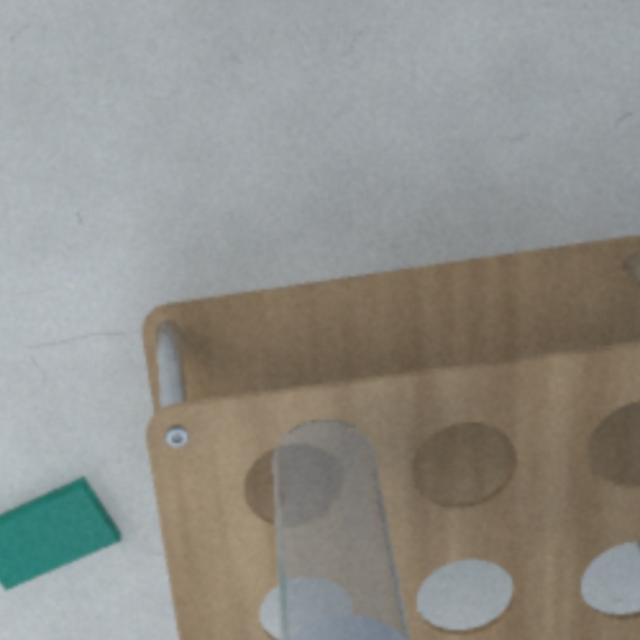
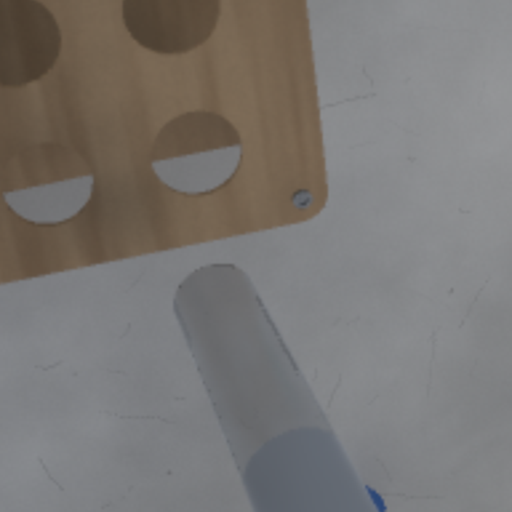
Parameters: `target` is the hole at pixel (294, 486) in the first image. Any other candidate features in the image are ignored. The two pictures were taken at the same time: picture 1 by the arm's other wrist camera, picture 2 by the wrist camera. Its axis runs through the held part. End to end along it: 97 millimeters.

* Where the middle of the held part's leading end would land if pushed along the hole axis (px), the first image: x=303, y=393
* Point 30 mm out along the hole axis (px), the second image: x=224, y=225
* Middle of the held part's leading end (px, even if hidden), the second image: x=213, y=297
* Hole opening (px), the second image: x=197, y=154
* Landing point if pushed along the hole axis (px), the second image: x=195, y=241
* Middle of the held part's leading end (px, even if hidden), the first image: x=323, y=459
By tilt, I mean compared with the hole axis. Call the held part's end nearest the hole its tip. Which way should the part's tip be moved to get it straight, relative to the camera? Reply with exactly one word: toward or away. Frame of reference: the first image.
toward
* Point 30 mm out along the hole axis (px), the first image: x=318, y=589
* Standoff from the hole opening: 21.7 mm
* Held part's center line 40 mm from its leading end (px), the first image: x=342, y=622
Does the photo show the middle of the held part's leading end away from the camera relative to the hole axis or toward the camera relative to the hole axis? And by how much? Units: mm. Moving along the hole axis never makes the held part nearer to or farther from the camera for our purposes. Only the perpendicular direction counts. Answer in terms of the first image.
Toward, 18.2 mm
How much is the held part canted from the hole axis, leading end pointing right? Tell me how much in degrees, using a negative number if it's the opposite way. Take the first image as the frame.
5
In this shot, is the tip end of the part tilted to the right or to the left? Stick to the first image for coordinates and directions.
It's tilted to the right.
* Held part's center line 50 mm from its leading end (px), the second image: x=298, y=478
